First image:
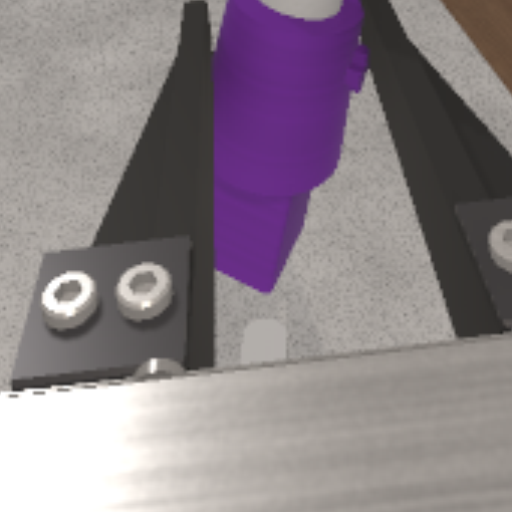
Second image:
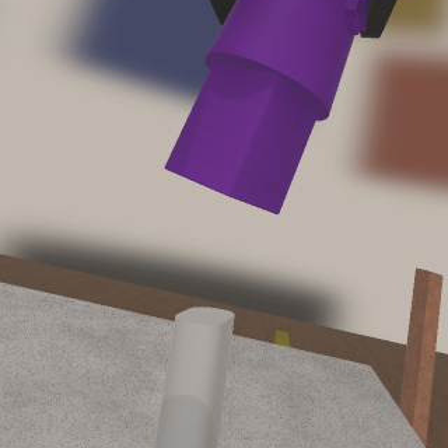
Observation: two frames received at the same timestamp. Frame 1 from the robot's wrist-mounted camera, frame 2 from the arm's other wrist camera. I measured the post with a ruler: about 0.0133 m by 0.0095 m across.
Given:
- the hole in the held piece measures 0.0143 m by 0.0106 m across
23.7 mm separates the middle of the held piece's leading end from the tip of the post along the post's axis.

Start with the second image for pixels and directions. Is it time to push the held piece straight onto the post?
No. Tilt the held piece's back end 15° left and 5° away from the camera, pivoting on its leading end. Roll it 18° counterclockwise, as seen from its back end. Shift the held piece 3.2 mm towards the camera. Then guide it straight on.

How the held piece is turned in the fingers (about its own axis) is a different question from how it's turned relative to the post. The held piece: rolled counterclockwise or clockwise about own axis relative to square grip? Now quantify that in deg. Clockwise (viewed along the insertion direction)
Clockwise, 25°

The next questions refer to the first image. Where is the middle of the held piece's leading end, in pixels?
(247, 239)

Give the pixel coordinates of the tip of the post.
(263, 345)

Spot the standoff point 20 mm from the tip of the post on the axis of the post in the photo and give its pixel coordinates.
(253, 266)

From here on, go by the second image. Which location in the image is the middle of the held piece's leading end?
(223, 193)

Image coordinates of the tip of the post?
(206, 315)

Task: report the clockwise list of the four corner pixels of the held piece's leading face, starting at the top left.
(161, 167), (222, 191), (280, 216), (226, 195)

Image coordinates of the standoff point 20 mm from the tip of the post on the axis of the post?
(221, 209)

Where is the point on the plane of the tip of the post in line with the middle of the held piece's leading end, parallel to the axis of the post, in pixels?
(206, 311)

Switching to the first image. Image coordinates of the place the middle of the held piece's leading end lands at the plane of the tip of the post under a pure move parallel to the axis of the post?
(259, 333)

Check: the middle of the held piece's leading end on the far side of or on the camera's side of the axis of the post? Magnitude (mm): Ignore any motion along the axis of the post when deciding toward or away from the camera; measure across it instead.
Far side, 3.2 mm

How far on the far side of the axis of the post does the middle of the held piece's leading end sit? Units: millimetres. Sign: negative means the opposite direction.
+3.2

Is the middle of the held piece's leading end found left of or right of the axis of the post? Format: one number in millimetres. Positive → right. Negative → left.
-0.5

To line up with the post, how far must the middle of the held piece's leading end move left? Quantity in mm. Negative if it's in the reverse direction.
-0.5
